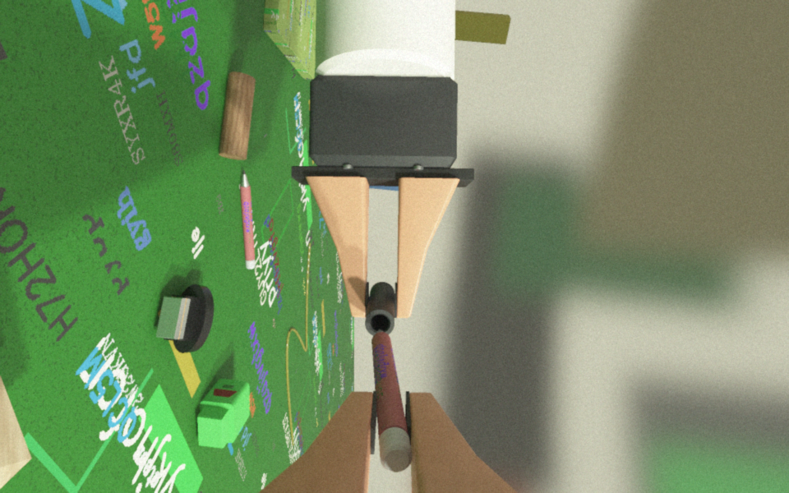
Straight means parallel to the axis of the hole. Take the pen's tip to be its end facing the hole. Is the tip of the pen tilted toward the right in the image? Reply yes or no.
no

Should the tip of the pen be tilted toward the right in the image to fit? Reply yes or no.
yes

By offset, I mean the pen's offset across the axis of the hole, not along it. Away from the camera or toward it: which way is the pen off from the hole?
away

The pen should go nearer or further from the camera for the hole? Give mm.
Nearer, 2 mm.

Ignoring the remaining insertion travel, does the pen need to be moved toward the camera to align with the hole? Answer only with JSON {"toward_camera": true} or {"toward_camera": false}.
{"toward_camera": true}

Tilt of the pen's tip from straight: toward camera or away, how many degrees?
Away, 3°

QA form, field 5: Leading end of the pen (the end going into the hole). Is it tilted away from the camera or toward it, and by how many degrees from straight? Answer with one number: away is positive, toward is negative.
3°

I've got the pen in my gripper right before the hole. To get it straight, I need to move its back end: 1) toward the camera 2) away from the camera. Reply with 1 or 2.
2
